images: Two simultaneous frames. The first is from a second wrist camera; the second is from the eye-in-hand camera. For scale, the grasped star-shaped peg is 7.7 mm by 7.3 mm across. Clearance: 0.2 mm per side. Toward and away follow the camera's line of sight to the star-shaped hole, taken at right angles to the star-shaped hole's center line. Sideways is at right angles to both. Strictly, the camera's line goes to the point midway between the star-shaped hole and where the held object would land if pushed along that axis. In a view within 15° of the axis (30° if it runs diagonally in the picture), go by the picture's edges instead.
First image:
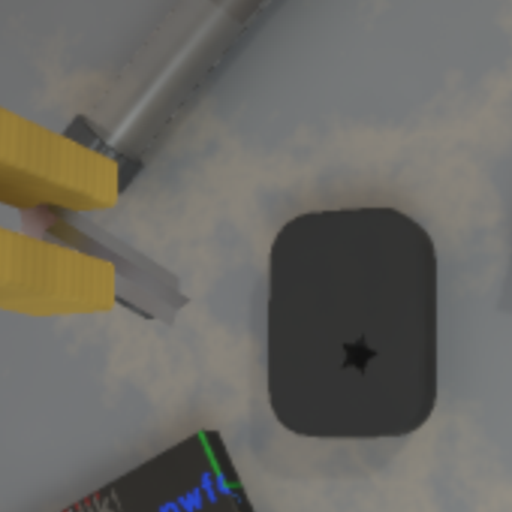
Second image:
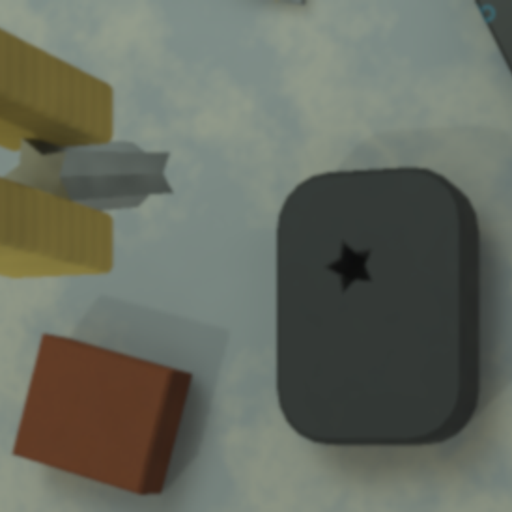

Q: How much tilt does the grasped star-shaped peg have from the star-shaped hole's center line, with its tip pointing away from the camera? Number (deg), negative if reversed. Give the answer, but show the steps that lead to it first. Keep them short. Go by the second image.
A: Tip at [145, 174]
30 mm back along its center line: [39, 177]
If it were straight, that would be at [7, 113]
The difference has a component of 49.1 px nearer to the camera
At about 8.94 px/mm, that's 49.1 / 8.94 = 5.5 mm
Its back end leans asin(5.5 / 30) = 11° that way, so its tip points further from the camera
=> 11
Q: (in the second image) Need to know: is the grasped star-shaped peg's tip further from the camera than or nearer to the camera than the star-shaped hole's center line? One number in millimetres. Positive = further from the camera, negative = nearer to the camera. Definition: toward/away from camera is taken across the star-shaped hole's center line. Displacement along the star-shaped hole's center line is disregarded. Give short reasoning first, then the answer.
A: The second image: tip at [145, 174], star-shaped hole at [351, 266]
The first image: tip at [168, 302], star-shaped hole at [357, 354]
Let g be the gap along the axis, d the offset away from the second image's camera, and s the offset downward in the second image
s ≈ -0.2 mm
In the second image it looks 26.8 mm out along the axis: 0.34 g + 0.94 d = 26.8
In the first image it looks 28.3 mm out along the axis: 0.34 g - 0.93 d - 0.13 s = 28.3
Solving: g = 81.0 mm, d = -0.8 mm
=> -0.8
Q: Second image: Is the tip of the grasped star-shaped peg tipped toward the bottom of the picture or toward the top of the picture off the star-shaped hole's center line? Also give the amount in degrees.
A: Up, 9 degrees
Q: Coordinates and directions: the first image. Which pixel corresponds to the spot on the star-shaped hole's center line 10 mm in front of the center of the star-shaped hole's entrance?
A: [340, 349]
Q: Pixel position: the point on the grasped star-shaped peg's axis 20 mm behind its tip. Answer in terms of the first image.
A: [85, 252]
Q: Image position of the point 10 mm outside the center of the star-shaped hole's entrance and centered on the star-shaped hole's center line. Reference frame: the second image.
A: [332, 258]
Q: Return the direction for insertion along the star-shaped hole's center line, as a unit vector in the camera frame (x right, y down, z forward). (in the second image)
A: [0.26, 0.01, 0.97]
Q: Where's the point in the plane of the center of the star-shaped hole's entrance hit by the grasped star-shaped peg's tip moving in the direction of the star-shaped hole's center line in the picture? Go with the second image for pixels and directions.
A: [355, 266]
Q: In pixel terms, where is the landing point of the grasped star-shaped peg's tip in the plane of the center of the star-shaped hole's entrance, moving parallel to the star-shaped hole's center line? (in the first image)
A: [353, 353]
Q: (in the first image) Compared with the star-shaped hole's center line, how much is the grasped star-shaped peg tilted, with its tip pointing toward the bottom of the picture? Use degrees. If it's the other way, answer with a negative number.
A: 10
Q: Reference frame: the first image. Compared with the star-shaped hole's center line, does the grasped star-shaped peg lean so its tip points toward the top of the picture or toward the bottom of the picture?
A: Down
